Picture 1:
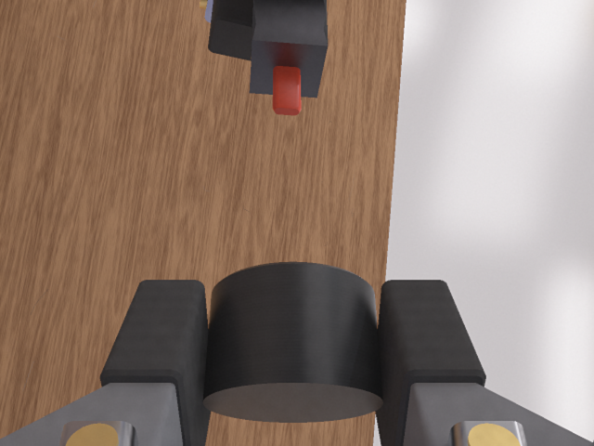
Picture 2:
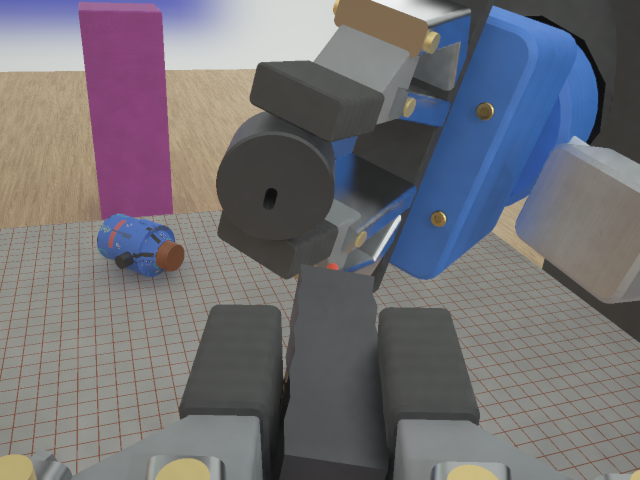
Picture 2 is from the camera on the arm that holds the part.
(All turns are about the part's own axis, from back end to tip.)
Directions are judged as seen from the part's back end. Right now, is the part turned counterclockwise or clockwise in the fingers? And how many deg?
Clockwise, 10 degrees
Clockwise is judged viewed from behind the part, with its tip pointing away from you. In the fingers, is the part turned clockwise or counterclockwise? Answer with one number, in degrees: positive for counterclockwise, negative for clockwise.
-10
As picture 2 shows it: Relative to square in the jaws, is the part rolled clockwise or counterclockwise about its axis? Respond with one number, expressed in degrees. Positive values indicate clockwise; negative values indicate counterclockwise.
10
